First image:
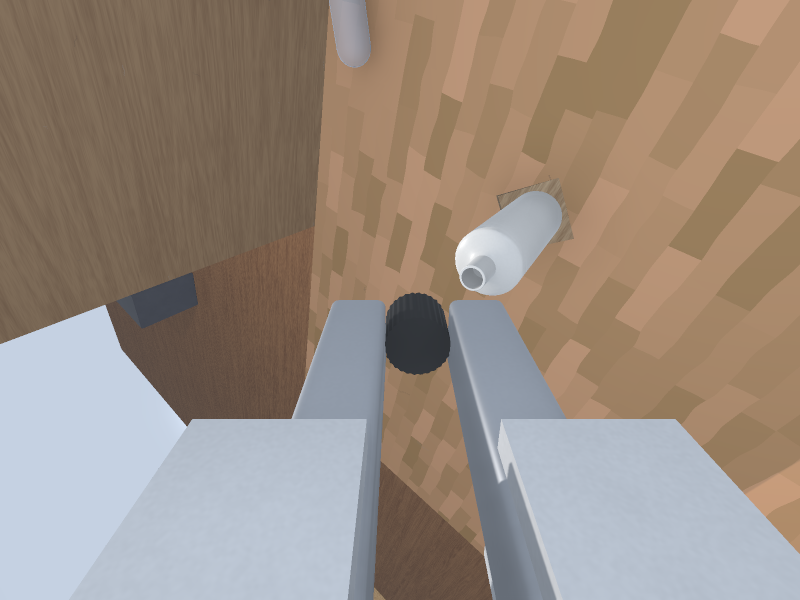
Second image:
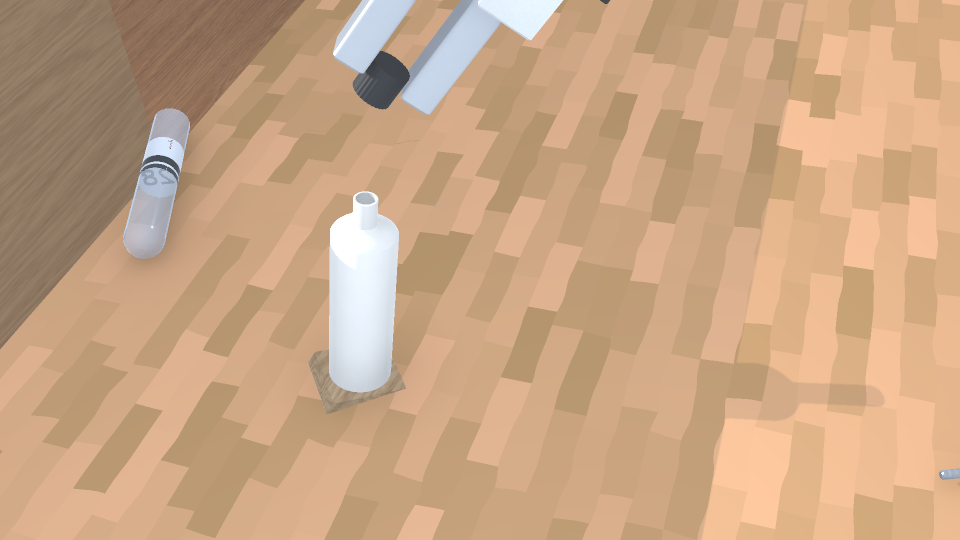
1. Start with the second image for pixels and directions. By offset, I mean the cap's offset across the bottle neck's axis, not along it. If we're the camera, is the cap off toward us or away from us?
away from us

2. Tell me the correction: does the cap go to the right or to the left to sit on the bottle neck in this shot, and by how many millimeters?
To the left, 0.6 millimeters

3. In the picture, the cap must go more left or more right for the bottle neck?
More left

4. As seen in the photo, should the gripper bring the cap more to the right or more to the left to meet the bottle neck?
It should bring it more to the left.

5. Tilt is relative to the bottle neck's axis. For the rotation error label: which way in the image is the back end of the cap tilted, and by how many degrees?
Right, 30.2°

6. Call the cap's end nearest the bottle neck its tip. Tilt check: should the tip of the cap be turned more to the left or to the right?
right
